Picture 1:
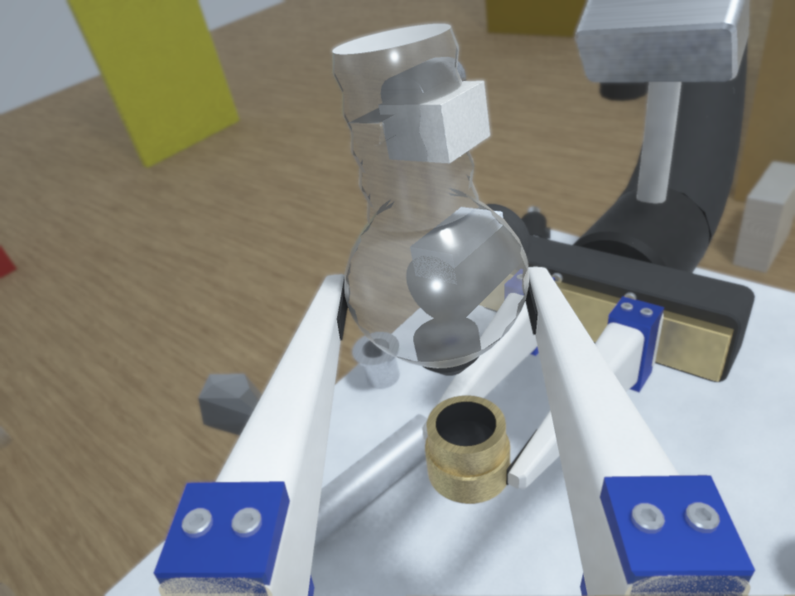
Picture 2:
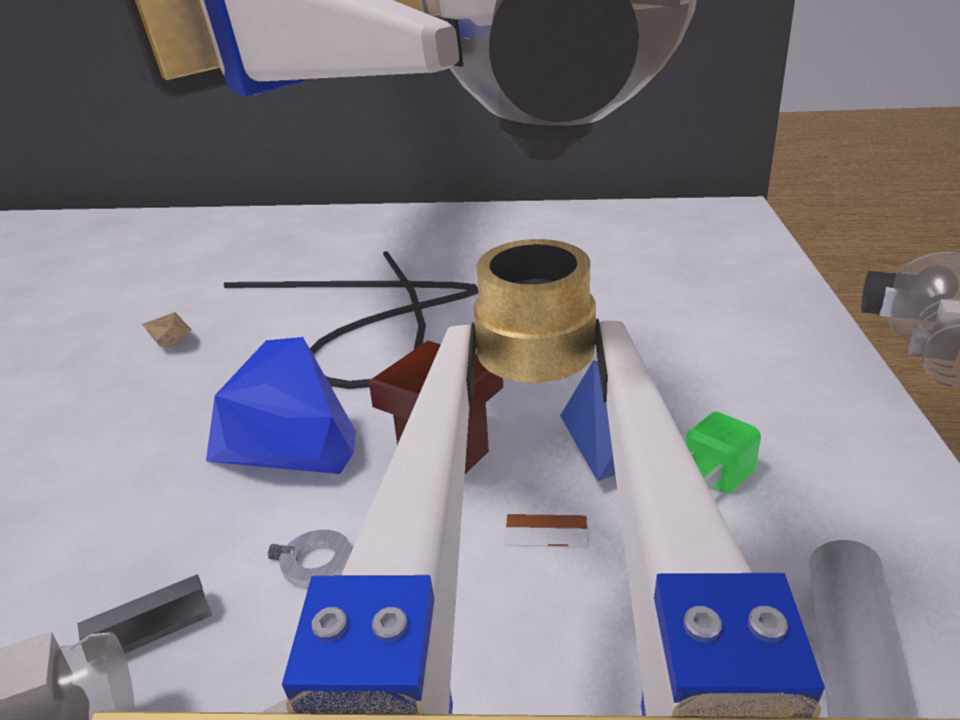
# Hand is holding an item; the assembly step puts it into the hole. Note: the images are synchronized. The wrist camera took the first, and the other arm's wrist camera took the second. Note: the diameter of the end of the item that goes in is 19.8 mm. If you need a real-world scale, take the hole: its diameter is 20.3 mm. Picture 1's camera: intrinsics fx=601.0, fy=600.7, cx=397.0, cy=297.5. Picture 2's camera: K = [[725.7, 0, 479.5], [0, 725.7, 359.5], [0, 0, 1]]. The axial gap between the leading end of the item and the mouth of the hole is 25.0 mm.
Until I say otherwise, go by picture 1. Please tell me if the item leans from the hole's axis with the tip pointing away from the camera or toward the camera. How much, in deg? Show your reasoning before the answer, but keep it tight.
If it were straight, the item would be seen about 49° from end-on
It's seen about 52° from end-on
Its rear end leans 52 - 49 = 3° away from the camera, so its tip points toward the camera
=> toward, 3 deg
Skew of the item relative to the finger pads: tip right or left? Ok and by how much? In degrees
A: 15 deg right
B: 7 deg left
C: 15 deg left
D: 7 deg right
D
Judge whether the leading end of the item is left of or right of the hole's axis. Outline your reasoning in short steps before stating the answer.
Tip at (451, 366), hole at (465, 422)
Gap along the axis ≈ 25.0 mm
Pushed straight in, it lands at (455, 423)
Its miss has a component of 9.8 px left
Scale that way ≈ 3.02 px/mm
Offset = 9.8 / 3.02 = 3.2 mm
=> left
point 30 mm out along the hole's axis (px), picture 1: (461, 353)
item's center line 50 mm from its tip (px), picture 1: (424, 220)
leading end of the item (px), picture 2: (542, 153)
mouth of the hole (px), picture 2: (533, 263)
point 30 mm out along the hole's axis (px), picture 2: (529, 133)
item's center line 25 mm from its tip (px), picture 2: (553, 25)
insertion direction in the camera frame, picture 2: [0.07, 0.82, 0.56]
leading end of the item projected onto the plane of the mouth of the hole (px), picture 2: (544, 259)
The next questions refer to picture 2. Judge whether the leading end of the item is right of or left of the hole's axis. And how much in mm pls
right, 2.7 mm
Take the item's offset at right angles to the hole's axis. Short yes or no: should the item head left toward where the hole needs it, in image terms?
Yes
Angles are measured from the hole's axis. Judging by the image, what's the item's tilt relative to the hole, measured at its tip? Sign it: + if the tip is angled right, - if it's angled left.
-6°
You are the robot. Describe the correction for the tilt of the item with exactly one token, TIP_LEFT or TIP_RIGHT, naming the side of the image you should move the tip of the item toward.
TIP_RIGHT
